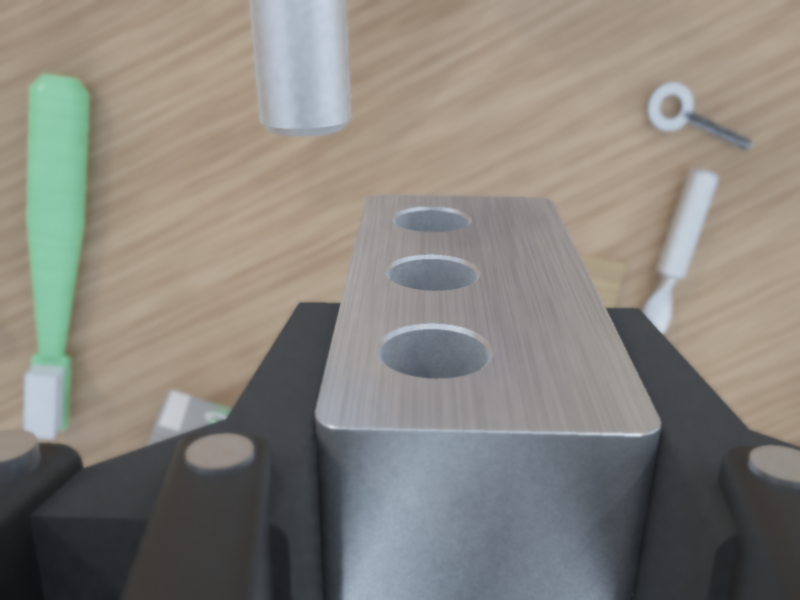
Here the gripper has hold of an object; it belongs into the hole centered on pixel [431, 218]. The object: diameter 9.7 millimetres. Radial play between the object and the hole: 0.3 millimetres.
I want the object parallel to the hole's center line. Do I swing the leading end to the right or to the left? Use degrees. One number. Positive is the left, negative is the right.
2
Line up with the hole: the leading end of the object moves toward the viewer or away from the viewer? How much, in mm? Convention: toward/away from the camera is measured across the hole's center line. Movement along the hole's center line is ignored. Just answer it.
Away, 19.0 mm
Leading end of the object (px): (306, 128)
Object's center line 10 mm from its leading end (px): (300, 30)
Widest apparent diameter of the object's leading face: 73 px
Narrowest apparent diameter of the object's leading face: 14 px
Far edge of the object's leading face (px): (309, 122)
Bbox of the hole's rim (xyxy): [394, 207, 468, 231]
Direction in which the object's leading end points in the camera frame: [0.02, 0.92, 0.39]
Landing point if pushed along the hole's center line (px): (312, 271)
